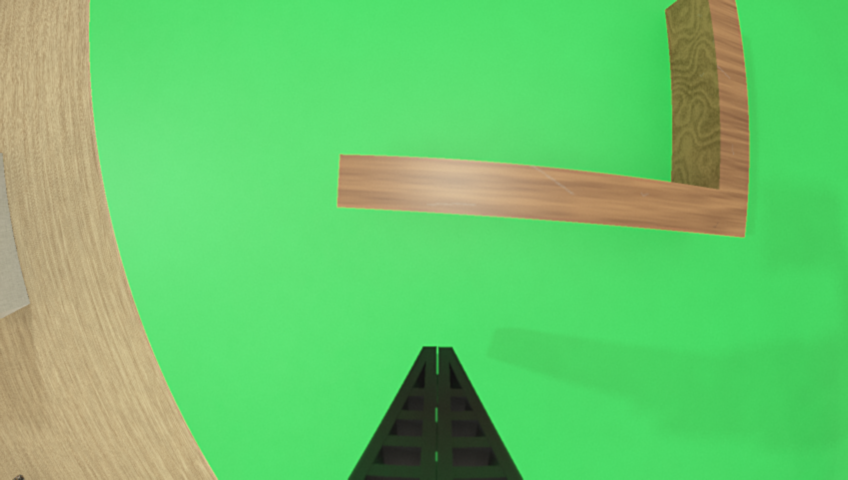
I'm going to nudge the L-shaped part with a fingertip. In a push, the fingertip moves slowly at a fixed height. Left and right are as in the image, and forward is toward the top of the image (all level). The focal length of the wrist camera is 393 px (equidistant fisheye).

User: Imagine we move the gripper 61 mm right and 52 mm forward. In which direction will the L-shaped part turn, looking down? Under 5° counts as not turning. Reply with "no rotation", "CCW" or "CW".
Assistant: no rotation
